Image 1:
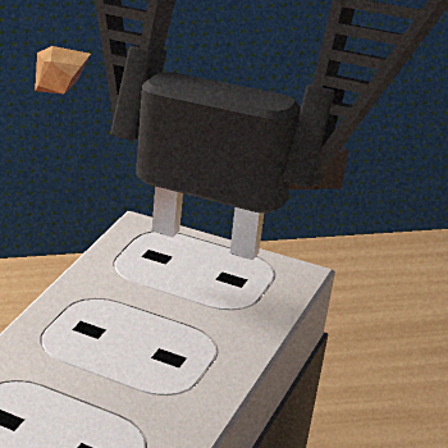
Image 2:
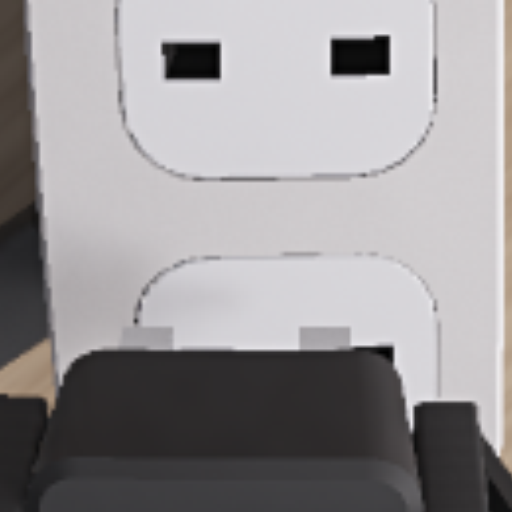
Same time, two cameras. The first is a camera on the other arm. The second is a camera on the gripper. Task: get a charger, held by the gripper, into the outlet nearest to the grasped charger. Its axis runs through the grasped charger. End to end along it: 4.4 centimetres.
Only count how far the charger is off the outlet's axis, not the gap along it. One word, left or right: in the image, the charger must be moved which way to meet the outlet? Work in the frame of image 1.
left
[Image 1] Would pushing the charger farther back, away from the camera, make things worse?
No
